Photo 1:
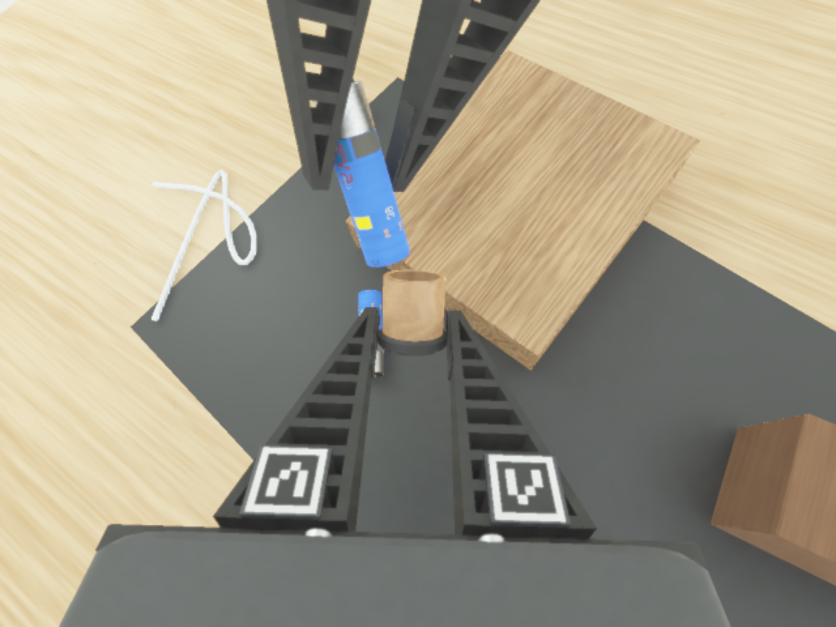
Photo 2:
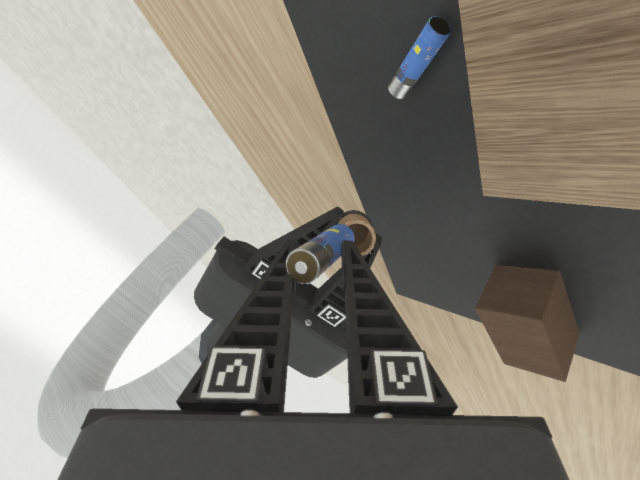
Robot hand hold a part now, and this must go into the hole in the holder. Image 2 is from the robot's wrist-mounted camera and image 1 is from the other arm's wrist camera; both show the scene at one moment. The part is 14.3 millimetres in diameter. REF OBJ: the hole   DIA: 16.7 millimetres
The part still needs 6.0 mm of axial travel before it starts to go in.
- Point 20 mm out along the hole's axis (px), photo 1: (416, 213)
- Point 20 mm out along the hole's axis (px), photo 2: (360, 248)
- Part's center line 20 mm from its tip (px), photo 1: (369, 196)

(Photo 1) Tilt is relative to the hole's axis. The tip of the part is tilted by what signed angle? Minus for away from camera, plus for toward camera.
-12°

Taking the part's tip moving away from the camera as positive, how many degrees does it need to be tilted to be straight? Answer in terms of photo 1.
-12°
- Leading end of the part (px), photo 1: (388, 257)
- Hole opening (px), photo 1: (414, 275)
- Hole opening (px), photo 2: (356, 238)

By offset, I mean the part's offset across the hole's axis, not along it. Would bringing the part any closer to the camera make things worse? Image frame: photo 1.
Yes
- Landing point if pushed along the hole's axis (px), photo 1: (388, 276)
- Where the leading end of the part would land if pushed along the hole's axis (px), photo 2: (340, 234)
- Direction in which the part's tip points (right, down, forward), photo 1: [0.25, 0.85, 0.46]
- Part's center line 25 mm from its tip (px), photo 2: (324, 250)
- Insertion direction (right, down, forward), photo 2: [0.00, -0.25, 0.97]
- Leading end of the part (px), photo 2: (341, 237)

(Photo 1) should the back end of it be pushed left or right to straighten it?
right

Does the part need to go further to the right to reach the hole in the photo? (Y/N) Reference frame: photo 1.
Y

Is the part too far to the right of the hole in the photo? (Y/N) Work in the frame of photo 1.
N
